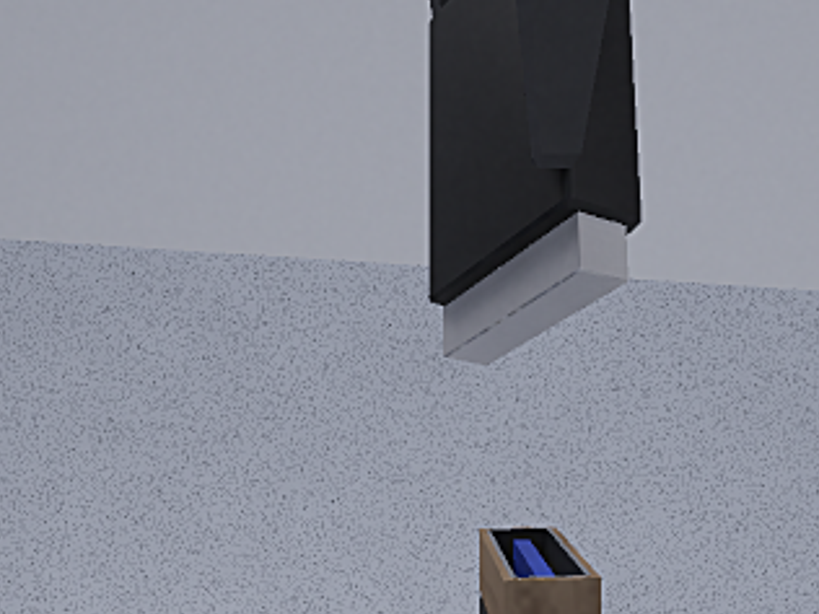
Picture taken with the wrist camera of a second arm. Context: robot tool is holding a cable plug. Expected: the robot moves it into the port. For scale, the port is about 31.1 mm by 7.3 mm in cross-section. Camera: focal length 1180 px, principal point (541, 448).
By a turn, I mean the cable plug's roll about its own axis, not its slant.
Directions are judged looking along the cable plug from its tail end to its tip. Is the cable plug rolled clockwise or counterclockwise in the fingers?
counterclockwise
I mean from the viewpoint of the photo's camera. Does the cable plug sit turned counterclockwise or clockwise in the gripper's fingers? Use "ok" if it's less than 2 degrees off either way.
clockwise
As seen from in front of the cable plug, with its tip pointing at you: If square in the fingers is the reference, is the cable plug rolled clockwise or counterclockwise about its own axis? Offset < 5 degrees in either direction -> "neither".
clockwise
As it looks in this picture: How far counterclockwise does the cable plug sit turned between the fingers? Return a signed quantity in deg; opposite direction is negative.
-18
